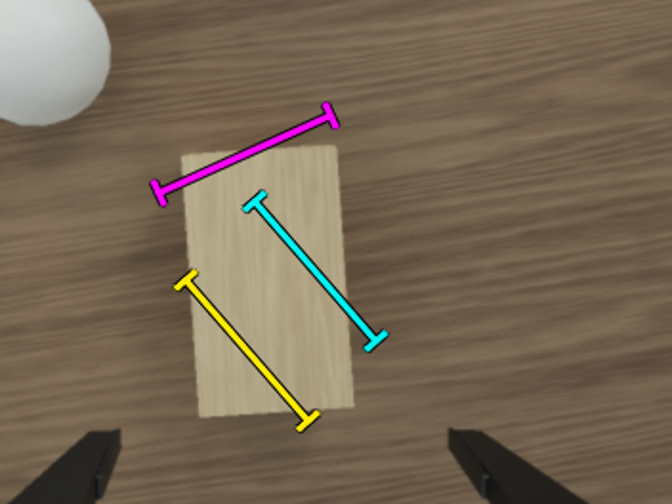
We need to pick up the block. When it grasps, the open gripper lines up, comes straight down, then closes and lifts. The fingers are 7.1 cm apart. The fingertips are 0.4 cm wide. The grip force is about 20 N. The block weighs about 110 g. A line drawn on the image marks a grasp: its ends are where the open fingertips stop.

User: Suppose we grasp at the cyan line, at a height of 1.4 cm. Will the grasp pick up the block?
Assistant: No.
